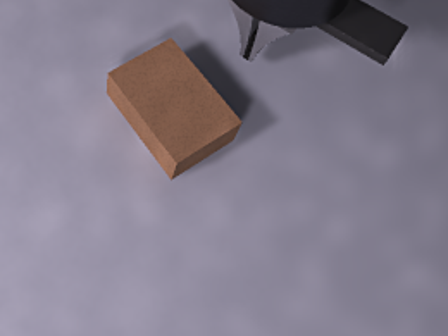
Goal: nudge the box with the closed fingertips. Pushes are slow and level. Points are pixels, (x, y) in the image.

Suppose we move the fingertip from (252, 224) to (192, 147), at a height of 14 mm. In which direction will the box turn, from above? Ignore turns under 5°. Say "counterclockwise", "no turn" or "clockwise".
no turn
